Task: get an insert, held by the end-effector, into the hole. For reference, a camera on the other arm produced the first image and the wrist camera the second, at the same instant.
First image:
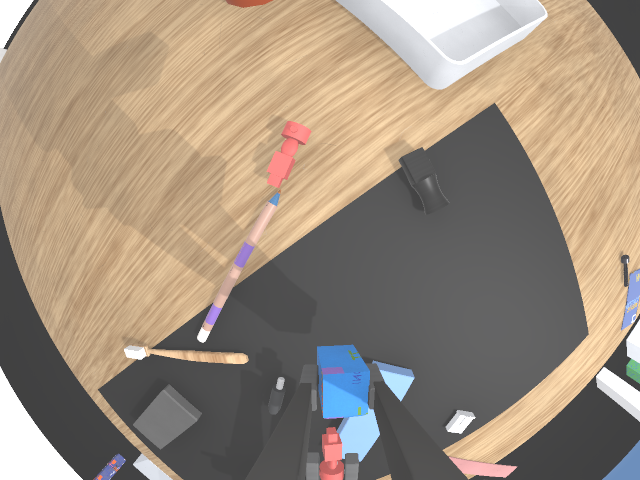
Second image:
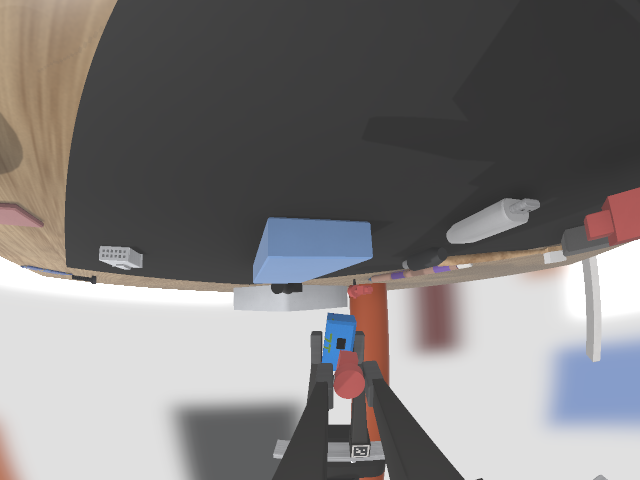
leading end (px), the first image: [331, 430]
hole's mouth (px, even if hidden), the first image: [336, 397]
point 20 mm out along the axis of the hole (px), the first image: [335, 424]
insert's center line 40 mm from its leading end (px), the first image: [331, 473]
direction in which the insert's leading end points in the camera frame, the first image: [-0.02, -1.00, 0.06]
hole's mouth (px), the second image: [341, 343]
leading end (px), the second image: [346, 355]
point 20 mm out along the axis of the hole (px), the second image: [342, 353]
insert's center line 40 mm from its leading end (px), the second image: [349, 383]
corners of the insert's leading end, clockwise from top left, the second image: [343, 349], [351, 351], [349, 361], [340, 360]
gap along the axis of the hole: 2.47 cm
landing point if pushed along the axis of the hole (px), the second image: [344, 343]
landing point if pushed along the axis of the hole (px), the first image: [332, 397]

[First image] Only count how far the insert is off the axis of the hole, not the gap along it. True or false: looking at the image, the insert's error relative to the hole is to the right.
False

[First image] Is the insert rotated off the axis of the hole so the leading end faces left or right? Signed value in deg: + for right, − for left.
-1

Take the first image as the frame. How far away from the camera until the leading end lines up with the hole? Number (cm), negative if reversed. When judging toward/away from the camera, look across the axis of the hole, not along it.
0.01

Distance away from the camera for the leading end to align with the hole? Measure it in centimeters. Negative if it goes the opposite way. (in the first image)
0.01
